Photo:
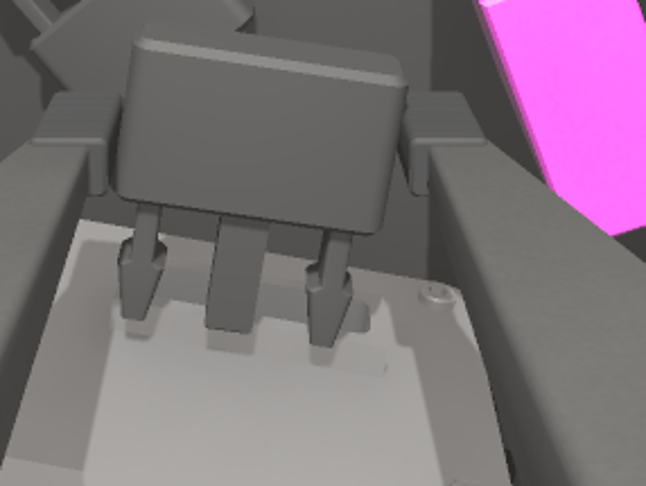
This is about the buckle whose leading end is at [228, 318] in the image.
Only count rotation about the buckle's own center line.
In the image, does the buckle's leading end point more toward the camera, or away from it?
Away
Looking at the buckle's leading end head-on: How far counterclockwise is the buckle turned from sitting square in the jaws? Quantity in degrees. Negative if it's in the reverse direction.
0
